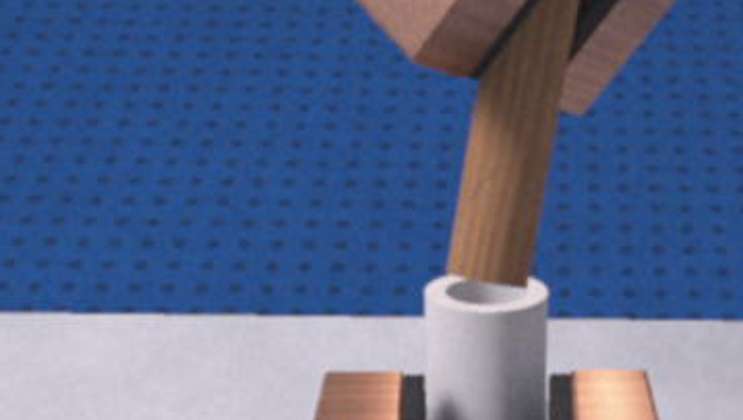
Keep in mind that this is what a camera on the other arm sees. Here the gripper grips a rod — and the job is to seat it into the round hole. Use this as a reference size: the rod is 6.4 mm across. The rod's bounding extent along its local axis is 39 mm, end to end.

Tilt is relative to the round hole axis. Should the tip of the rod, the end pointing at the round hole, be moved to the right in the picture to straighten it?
Yes
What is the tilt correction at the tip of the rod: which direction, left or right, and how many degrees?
Right, 10°
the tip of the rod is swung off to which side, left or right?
left
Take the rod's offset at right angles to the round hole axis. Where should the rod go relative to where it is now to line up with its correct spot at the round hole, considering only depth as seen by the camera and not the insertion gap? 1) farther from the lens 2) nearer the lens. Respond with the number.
1
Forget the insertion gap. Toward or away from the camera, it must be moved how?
Away from the camera
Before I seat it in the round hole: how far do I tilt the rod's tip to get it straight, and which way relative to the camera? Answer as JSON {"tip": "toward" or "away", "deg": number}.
{"tip": "away", "deg": 15}
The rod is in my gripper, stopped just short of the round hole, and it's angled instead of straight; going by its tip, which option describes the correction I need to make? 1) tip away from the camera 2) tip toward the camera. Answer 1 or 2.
1
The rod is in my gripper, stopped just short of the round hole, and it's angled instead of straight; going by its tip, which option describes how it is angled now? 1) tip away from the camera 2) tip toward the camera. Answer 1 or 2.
2
